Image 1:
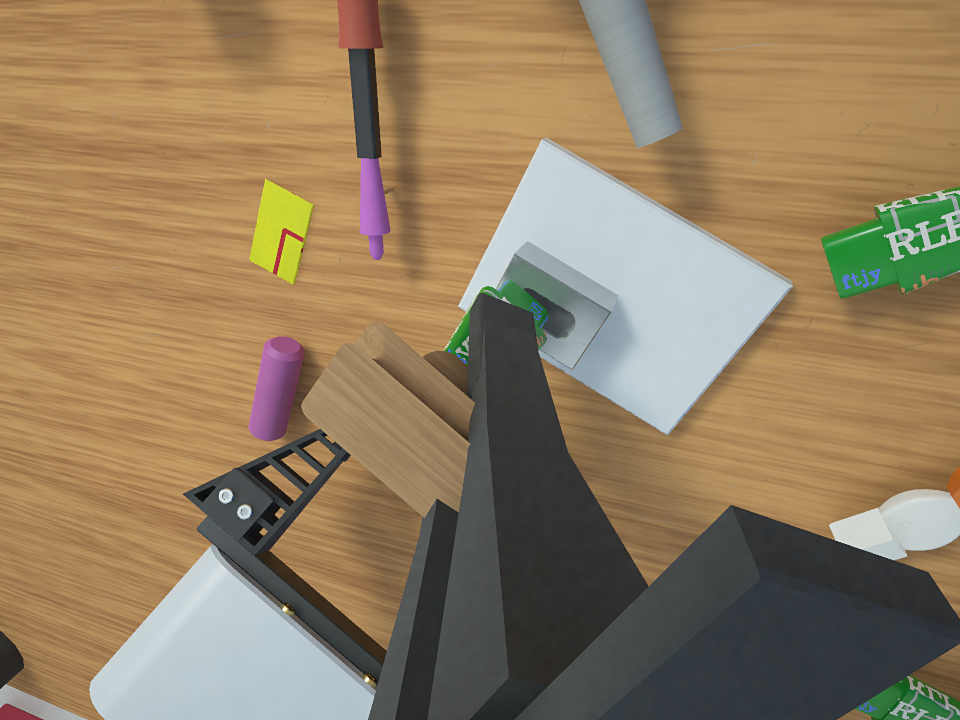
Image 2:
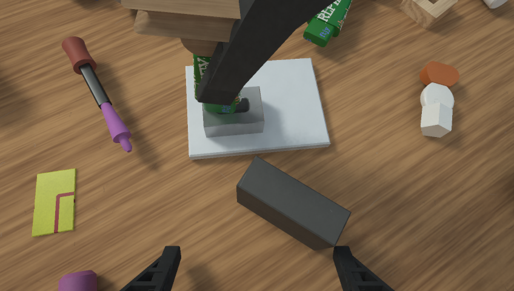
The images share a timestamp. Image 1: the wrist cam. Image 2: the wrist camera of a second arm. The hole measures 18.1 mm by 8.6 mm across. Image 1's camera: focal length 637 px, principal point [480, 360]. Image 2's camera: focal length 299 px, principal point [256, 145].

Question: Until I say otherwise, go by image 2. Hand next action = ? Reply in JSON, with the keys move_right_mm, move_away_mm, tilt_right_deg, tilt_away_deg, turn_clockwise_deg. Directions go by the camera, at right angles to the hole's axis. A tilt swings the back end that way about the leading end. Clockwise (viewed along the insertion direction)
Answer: {"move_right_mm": 6.5, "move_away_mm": 0.4, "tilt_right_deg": 0, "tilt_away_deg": 2, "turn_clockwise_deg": -11}

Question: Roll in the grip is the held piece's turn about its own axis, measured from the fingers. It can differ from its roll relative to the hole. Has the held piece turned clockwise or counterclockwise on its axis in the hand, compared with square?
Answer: clockwise

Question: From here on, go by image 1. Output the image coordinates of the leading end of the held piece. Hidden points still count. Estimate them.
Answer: [523, 303]

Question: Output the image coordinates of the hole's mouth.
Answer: [543, 313]

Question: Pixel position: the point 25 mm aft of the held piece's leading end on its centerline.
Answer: [494, 339]

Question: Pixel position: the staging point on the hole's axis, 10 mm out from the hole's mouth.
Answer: [534, 327]

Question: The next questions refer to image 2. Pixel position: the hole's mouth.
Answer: [232, 105]

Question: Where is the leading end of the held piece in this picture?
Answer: [220, 106]

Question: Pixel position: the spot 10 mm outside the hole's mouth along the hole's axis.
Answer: [232, 95]

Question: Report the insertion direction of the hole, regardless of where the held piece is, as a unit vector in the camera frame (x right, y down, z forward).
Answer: [-0.05, 0.37, 0.93]

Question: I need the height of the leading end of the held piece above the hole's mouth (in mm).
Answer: 0.3

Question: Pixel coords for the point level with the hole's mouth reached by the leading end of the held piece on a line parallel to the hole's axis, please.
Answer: [220, 107]

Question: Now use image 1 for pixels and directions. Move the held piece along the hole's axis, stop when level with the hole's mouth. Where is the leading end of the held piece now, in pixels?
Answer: [523, 302]
